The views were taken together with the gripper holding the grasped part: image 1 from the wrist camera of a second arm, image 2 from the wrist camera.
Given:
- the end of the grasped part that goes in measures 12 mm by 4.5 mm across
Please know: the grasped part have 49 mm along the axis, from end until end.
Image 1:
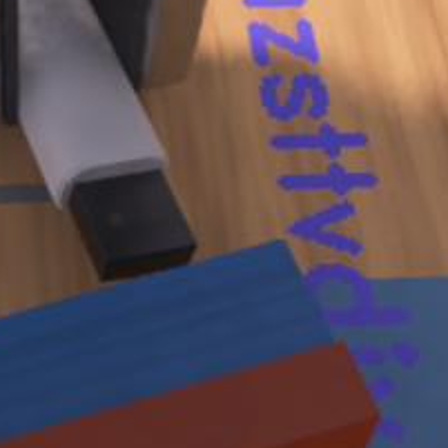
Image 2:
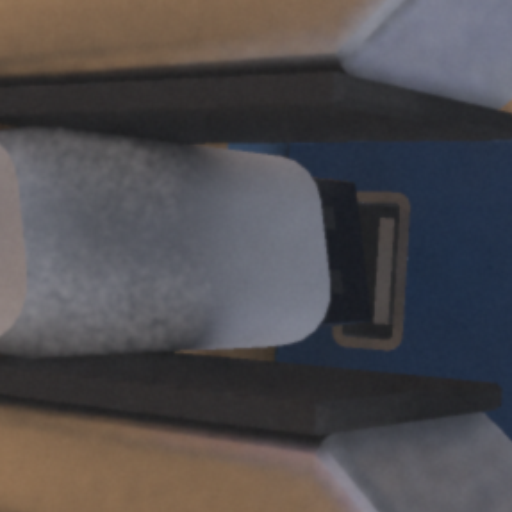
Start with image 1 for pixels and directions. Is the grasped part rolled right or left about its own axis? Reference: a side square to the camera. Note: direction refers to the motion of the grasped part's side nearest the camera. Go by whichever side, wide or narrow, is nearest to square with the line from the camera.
Right
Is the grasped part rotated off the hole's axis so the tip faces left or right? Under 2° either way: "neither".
neither
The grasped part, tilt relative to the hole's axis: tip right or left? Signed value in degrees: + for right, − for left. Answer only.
1
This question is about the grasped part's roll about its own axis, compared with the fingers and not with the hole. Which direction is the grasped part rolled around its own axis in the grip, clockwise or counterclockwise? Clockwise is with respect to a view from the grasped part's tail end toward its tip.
Counterclockwise
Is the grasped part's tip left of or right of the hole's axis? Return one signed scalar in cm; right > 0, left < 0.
0.14
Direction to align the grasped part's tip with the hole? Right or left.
Left
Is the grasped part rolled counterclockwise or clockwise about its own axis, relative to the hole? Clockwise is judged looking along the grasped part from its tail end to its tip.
Counterclockwise
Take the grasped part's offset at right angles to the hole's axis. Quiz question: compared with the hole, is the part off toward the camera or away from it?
Toward it
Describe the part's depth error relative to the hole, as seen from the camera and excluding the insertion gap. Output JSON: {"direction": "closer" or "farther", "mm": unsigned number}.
{"direction": "closer", "mm": 0.7}
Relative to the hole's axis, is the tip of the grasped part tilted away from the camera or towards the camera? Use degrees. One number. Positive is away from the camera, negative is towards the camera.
-2
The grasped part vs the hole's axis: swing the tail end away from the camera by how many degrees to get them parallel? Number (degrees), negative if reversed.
-2
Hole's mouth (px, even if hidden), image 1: (166, 334)
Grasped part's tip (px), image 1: (149, 264)
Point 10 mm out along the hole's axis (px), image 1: (136, 261)
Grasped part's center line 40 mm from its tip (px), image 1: (38, 22)
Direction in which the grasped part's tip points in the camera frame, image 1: [0.30, 0.69, -0.66]
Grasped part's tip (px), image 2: (340, 255)
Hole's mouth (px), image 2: (370, 270)
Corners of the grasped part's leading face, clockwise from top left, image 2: (308, 190), (356, 181), (373, 321), (324, 327)
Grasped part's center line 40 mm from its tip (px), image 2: (56, 243)
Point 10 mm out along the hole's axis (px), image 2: (321, 267)
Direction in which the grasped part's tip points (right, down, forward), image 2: [0.67, 0.00, 0.74]
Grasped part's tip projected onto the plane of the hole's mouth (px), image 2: (382, 258)
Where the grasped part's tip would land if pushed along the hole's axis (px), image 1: (176, 327)
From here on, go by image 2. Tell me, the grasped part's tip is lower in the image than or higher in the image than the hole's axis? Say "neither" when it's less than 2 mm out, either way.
neither
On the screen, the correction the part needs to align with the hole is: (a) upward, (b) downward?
(b) downward
